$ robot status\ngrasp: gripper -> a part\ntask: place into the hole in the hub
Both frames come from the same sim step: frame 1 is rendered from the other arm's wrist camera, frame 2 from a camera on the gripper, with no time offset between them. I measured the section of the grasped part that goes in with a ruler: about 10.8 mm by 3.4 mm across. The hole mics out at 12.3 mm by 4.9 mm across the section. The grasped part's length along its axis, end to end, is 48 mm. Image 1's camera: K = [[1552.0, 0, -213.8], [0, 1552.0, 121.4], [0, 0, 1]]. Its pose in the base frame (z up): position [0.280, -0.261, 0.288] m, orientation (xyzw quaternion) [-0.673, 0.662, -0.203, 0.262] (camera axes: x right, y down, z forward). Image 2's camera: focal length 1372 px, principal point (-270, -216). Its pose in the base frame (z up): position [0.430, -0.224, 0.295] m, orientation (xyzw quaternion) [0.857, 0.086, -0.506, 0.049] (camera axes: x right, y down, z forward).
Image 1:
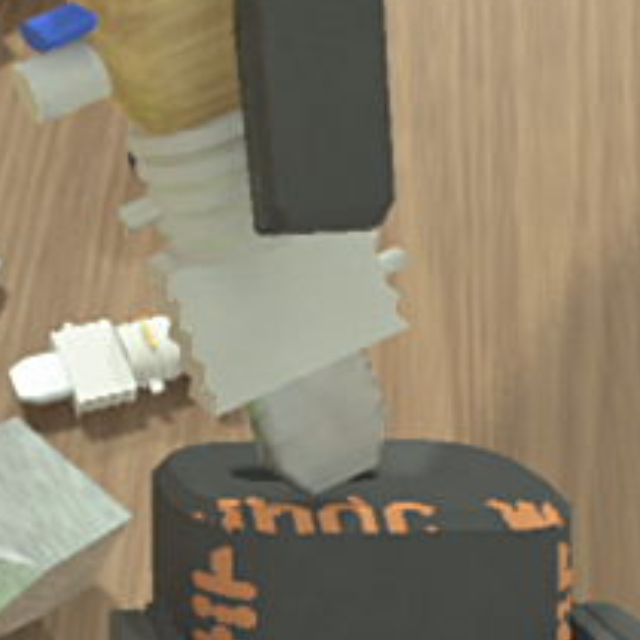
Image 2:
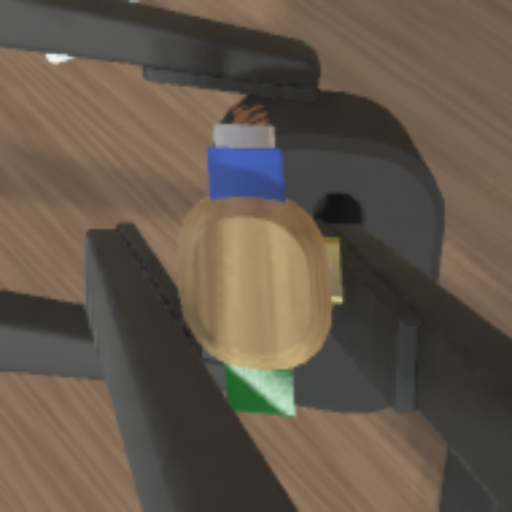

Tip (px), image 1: (338, 474)
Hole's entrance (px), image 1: (302, 471)
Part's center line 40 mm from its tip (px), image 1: (174, 23)
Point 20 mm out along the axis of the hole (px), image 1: (303, 241)
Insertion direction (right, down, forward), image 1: [0.02, 1.00, 0.07]
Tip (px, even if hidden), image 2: (260, 247)
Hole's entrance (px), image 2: (335, 246)
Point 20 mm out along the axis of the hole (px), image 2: (372, 342)
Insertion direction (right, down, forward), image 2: [0.24, -0.14, 0.96]
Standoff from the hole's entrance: 2.2 mm
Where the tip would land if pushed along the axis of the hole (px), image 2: (258, 238)
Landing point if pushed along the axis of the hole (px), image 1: (338, 501)
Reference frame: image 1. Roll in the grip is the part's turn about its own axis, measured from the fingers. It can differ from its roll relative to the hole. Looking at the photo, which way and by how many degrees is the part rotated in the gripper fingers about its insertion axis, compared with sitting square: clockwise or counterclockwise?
clockwise, 3°
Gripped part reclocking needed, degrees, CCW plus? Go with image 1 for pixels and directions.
+3°
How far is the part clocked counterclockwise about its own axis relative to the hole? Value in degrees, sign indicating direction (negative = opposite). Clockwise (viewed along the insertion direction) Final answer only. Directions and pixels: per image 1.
7
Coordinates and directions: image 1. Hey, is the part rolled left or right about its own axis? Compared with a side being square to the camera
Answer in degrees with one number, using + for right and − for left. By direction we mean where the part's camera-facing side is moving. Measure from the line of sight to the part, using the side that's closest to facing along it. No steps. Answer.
18
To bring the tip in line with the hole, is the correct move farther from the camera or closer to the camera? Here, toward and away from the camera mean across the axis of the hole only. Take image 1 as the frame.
Farther
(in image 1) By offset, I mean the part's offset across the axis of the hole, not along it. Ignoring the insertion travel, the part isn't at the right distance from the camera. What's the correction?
Move it farther from the camera.
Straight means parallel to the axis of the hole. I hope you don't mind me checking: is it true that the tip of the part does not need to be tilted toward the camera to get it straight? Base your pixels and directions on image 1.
No
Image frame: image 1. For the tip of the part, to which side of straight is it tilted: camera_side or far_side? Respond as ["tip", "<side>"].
["tip", "far_side"]
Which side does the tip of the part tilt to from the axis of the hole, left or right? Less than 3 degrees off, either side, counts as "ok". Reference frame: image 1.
Right
